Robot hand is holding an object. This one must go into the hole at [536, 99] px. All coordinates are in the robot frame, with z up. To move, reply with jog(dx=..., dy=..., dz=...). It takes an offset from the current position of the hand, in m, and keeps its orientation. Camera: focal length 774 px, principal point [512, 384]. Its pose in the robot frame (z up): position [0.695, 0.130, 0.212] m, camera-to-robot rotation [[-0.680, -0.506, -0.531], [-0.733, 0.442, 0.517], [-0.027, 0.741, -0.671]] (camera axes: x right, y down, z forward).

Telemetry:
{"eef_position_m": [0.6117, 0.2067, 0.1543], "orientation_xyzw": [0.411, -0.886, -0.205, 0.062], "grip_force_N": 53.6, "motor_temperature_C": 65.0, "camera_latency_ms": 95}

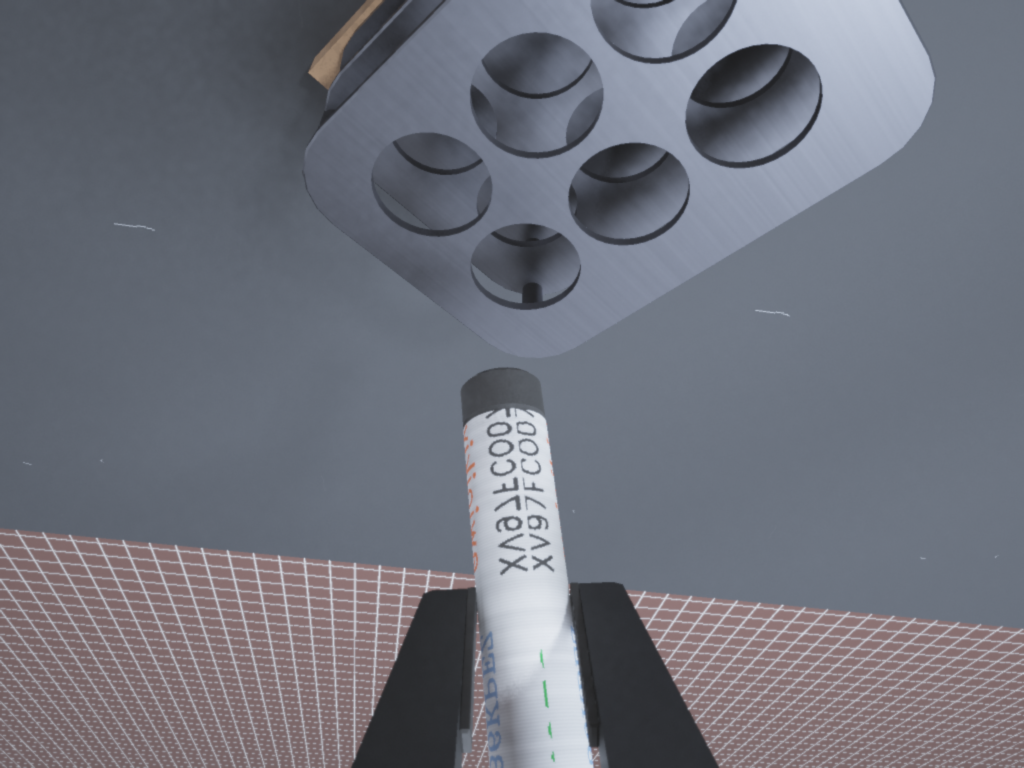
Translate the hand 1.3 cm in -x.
jog(dx=-0.0130, dy=0.0000, dz=0.0000)

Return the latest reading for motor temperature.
65.0 C
